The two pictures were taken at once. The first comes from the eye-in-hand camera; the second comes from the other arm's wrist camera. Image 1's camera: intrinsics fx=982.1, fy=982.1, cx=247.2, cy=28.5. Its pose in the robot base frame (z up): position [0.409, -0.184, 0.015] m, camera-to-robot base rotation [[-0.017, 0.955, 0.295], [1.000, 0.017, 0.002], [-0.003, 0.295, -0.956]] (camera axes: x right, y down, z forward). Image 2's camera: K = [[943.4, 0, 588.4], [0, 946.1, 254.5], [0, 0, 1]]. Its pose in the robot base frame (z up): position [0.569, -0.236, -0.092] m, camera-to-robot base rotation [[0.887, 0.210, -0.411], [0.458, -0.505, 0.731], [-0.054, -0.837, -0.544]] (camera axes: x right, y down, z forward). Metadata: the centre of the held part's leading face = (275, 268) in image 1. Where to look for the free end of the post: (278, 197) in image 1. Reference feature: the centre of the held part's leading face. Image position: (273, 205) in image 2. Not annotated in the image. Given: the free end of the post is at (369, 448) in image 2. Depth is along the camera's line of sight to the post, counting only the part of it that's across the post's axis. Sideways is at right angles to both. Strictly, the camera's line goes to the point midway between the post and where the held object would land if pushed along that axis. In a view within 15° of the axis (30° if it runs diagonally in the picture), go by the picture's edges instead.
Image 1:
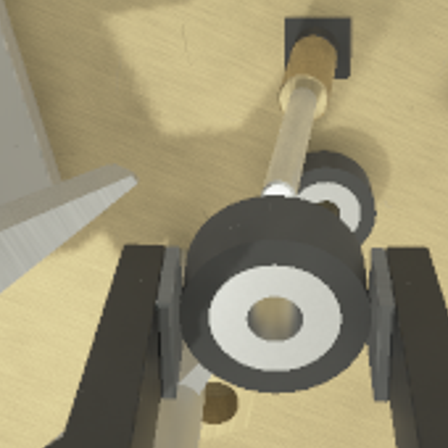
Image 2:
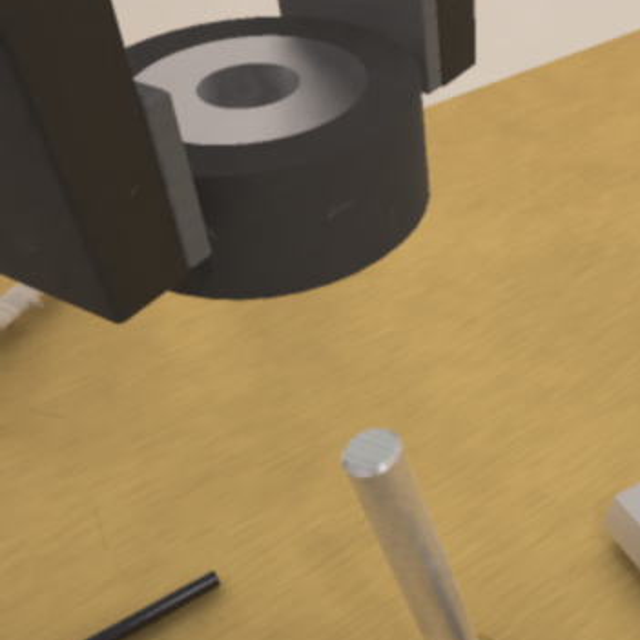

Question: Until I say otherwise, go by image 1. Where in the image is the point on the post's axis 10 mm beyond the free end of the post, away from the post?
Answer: (272, 220)

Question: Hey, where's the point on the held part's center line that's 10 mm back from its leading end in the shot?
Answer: (275, 305)

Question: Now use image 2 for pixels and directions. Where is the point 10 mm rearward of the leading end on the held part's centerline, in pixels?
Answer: (255, 118)

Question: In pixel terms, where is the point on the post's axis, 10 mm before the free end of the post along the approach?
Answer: (346, 393)

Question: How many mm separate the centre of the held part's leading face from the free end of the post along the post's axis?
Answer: 33.8 mm

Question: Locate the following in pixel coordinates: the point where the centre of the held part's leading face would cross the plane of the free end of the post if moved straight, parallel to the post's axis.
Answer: (363, 420)

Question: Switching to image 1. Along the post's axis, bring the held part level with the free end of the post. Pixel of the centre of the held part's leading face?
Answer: (294, 183)

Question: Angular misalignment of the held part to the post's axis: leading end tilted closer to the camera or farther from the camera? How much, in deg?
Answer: 5° closer

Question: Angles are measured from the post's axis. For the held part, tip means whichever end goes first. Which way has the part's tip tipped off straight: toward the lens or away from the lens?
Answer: Toward the lens, by 5°.

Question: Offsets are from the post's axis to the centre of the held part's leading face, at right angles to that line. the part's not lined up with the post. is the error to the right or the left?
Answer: to the right

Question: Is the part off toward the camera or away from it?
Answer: toward

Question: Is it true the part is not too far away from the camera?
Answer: Yes

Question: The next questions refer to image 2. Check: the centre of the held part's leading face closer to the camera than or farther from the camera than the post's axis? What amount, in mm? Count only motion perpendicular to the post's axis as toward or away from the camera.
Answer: 4.8 mm farther

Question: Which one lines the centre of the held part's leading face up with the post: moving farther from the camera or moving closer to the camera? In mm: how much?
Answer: 4.8 mm closer
